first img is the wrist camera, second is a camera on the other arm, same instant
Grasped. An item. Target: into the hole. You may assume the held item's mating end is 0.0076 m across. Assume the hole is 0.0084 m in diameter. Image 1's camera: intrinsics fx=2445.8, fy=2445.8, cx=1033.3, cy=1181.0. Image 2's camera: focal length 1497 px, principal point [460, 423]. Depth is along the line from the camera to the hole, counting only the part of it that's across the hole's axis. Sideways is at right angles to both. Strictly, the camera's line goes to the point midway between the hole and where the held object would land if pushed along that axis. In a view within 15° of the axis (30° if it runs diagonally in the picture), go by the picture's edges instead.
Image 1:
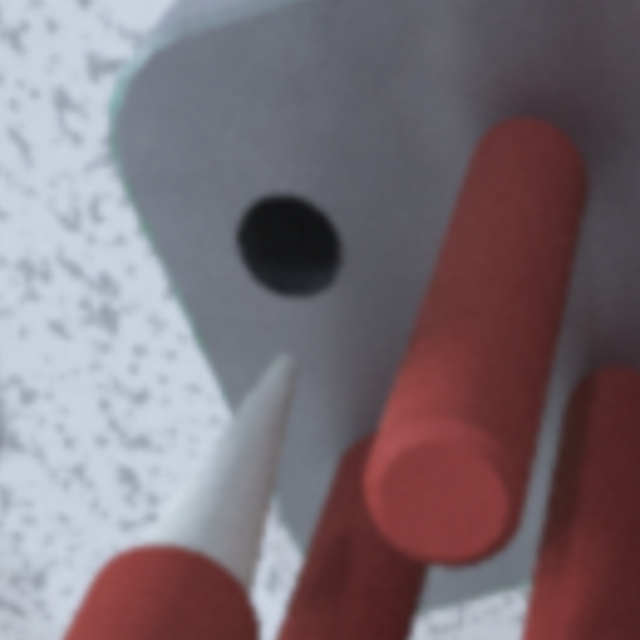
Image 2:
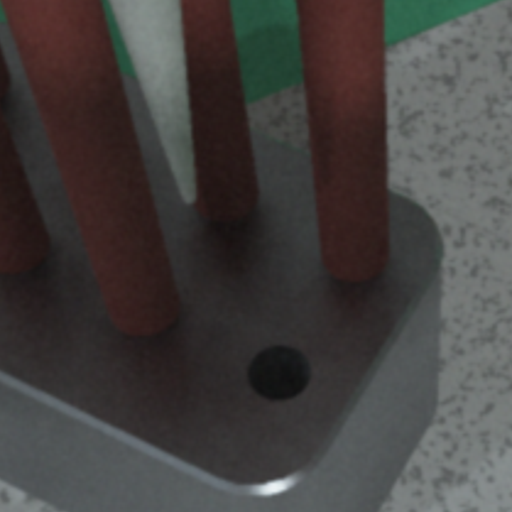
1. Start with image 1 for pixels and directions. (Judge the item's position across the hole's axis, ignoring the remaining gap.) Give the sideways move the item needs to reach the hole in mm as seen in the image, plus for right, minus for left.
-3 mm
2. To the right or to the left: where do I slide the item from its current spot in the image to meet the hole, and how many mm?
To the left, 3 mm
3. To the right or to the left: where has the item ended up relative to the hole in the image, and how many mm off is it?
To the right, 3 mm
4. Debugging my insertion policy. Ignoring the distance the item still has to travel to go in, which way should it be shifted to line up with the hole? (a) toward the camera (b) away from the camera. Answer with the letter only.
b
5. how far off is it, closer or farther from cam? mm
closer, 6 mm
